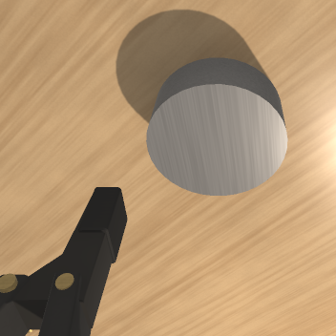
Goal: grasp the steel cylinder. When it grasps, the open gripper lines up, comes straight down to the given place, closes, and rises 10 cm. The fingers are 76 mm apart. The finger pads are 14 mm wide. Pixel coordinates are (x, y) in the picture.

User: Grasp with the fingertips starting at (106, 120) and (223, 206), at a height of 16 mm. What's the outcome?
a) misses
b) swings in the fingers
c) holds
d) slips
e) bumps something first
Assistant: d
